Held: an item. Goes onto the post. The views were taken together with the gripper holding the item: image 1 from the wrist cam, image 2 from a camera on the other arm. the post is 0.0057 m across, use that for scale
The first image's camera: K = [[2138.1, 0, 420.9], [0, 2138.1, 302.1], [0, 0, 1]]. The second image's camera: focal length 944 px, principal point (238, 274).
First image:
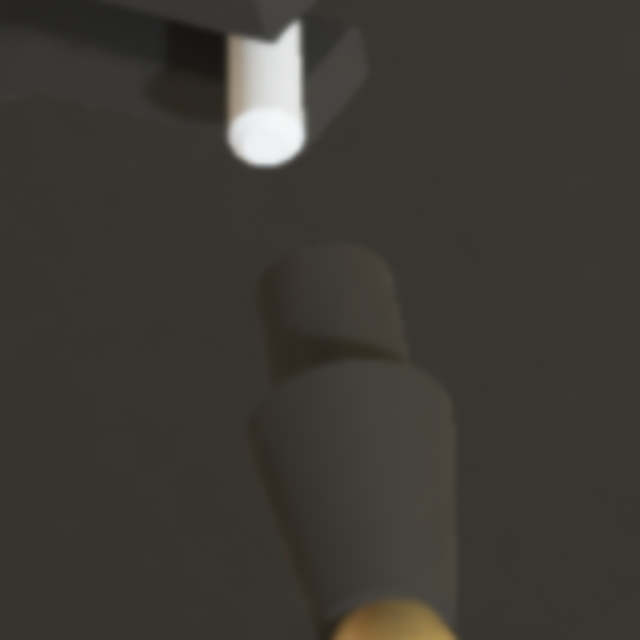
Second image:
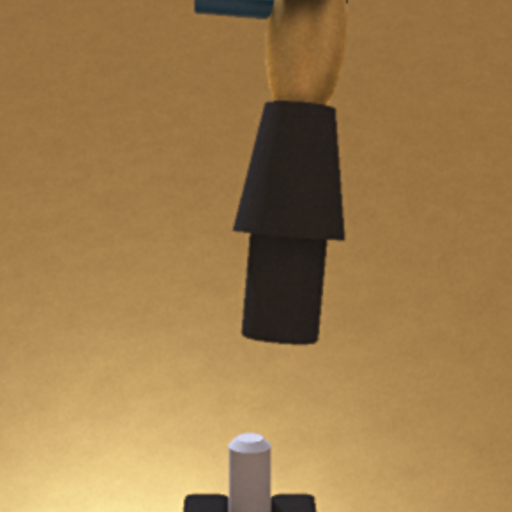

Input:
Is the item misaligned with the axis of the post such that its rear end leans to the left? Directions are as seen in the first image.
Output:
No

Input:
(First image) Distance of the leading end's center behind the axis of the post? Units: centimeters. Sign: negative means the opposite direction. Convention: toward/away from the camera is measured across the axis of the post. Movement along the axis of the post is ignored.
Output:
0.33

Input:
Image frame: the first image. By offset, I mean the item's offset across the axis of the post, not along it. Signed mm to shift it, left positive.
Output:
4.1 mm

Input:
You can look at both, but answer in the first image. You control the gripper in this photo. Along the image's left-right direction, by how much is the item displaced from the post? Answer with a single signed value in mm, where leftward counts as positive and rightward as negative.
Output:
-4.1 mm

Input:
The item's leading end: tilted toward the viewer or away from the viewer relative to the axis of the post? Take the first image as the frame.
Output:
Toward

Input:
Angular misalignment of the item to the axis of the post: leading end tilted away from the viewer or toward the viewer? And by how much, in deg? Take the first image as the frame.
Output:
Toward, 4°
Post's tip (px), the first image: (266, 145)
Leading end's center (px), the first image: (322, 285)
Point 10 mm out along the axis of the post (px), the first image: (267, 231)
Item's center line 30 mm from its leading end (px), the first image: (384, 616)
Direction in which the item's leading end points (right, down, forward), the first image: [-0.17, -0.74, 0.65]
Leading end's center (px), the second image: (279, 339)
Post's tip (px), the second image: (249, 437)
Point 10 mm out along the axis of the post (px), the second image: (249, 364)
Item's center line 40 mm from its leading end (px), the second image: (306, 36)
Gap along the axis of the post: 1.26 cm
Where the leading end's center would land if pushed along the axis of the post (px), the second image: (279, 429)
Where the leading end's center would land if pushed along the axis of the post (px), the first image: (318, 176)

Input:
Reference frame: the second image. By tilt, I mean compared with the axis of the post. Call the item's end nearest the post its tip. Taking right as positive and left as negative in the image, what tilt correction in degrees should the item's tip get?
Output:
5°
